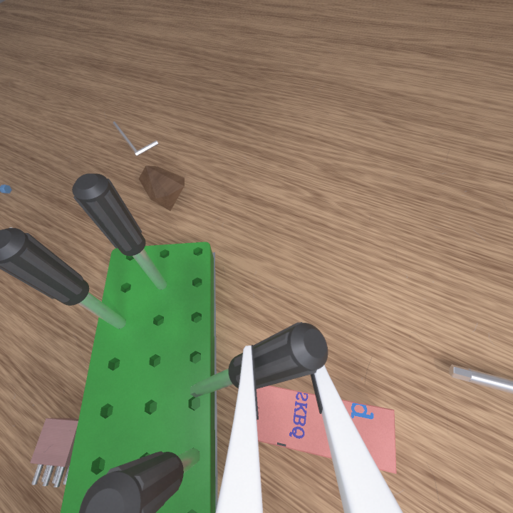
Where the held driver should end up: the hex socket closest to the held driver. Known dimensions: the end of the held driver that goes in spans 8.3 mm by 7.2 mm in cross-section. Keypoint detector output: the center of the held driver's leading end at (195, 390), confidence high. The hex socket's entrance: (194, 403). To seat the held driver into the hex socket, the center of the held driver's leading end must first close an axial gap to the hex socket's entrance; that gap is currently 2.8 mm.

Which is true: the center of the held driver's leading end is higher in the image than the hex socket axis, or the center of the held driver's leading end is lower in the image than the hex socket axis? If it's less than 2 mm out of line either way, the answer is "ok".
Higher

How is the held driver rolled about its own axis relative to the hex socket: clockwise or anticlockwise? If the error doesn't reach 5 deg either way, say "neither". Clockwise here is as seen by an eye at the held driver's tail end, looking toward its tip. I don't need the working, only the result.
neither

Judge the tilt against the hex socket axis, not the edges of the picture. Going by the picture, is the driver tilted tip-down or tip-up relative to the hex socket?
tip-down

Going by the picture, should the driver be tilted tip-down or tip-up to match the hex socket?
tip-up

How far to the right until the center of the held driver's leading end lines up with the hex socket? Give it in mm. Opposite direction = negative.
-0.5
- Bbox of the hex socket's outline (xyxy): [188, 395, 200, 410]
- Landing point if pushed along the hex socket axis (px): (196, 390)
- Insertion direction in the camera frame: [0.00, 0.49, 0.87]

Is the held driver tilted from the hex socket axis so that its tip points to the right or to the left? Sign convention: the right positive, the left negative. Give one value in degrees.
-29
